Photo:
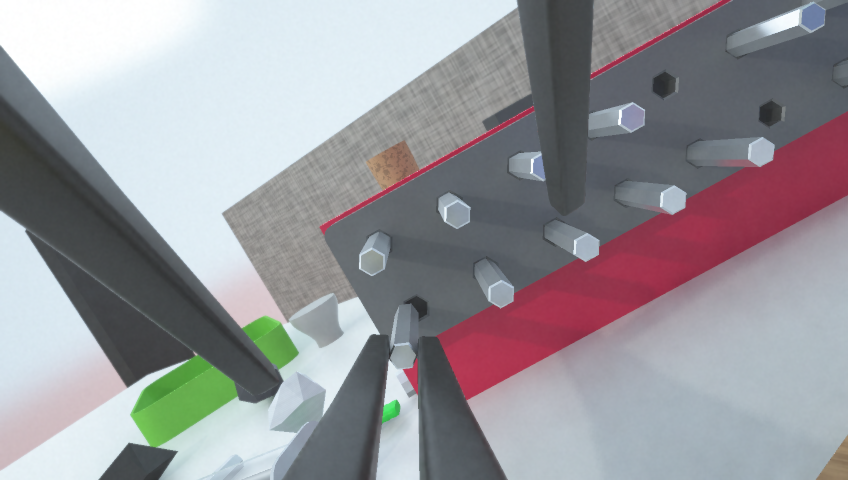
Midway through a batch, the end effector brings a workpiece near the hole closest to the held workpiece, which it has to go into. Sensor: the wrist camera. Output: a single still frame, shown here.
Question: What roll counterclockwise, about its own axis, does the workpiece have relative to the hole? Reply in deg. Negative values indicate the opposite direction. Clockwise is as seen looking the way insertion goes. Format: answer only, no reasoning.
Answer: -22
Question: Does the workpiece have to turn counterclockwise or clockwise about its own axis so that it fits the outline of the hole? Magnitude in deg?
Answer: 22 degrees counterclockwise
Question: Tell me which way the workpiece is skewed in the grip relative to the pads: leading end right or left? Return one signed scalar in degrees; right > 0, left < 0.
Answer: 1
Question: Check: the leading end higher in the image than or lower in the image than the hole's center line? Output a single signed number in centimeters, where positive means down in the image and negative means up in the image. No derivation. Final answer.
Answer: 0.2
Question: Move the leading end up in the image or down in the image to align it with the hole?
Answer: up
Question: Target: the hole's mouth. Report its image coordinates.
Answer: [416, 308]
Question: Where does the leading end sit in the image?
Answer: [406, 314]
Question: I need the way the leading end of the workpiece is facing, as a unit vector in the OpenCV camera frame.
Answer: [-0.01, -0.12, 0.99]
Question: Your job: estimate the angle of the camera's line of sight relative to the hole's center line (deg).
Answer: 14
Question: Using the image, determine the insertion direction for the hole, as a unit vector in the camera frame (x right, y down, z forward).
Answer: [-0.02, -0.13, 0.99]
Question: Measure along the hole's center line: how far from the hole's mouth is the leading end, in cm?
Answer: Hard to tell when looking along the axis: about 0 to 1.9 cm. A look from the side would settle it.
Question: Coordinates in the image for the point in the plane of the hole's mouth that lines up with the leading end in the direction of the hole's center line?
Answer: [406, 313]
